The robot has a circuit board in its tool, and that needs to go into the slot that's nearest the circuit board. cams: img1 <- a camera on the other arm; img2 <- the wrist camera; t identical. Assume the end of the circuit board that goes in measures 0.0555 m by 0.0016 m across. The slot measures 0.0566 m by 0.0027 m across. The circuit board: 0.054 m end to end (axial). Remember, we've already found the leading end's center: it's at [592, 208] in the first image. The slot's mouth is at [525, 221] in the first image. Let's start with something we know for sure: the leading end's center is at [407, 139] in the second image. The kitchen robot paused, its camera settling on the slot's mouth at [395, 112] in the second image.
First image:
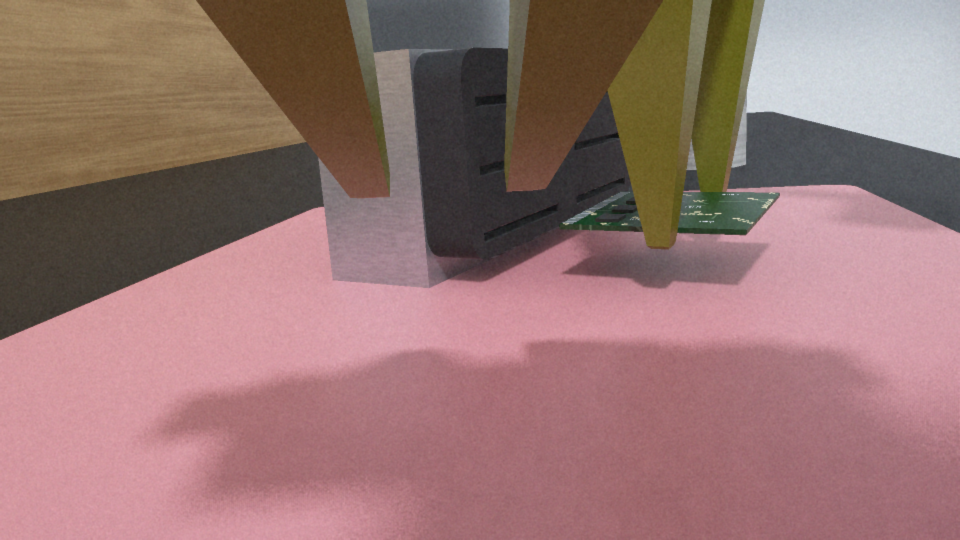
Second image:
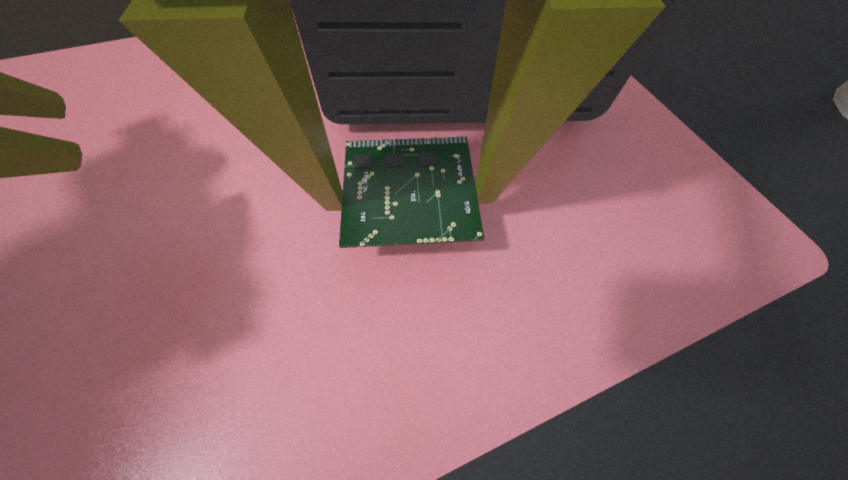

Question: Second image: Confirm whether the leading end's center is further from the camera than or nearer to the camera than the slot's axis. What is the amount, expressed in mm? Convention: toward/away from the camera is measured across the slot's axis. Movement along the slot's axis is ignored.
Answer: 3.9 mm nearer
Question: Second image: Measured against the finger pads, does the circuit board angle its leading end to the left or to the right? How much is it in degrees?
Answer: 0.0 degrees
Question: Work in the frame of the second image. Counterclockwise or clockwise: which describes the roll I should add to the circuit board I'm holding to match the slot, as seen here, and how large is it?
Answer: Clockwise, 1.7°.
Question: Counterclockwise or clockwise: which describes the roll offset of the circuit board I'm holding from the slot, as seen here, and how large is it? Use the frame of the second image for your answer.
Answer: Counterclockwise, 1.7°.
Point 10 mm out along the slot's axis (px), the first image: [552, 221]
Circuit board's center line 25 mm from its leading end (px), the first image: [667, 209]
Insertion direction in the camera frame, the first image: [-0.87, -0.06, 0.49]
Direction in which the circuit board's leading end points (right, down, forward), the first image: [-0.87, -0.06, 0.49]
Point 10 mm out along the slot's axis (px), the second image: [395, 127]
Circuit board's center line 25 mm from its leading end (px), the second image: [409, 182]
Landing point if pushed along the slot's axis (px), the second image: [405, 106]
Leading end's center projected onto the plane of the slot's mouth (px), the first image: [531, 207]
